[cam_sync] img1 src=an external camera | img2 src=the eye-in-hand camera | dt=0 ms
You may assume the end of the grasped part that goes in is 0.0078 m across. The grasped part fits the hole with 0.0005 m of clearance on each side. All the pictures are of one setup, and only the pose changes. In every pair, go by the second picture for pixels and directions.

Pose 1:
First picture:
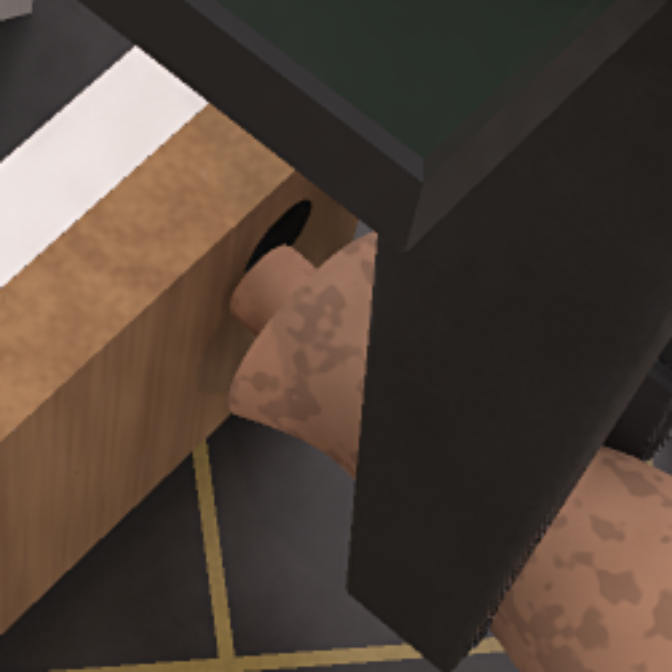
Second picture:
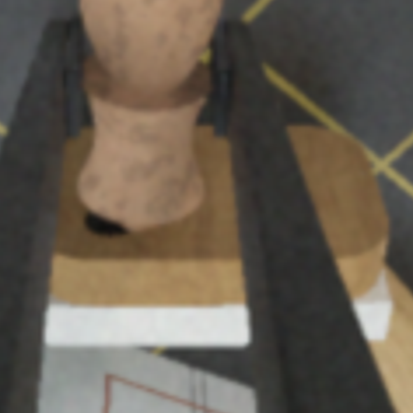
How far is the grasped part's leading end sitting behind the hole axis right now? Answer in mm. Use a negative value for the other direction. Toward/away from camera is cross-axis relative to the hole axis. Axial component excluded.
-1

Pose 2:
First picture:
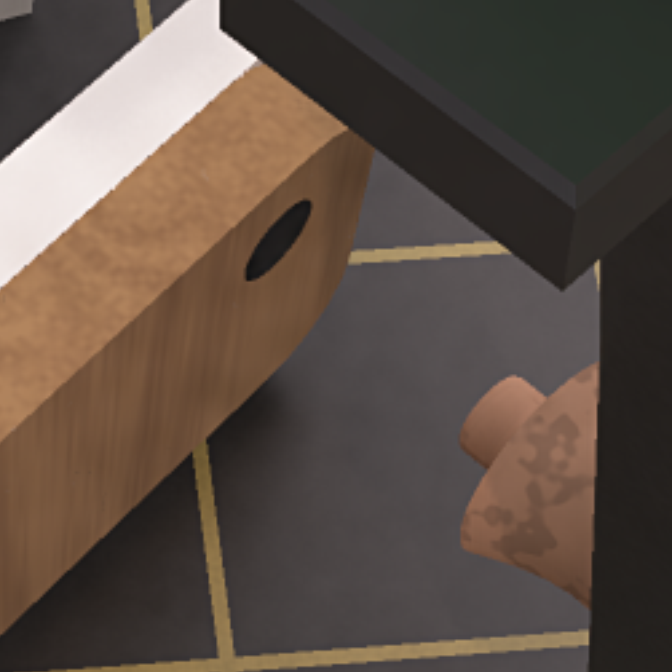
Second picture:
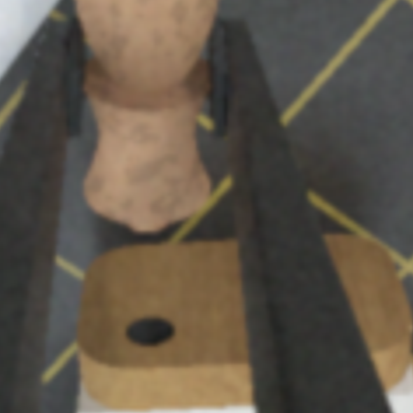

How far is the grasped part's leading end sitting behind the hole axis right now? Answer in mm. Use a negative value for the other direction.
-2
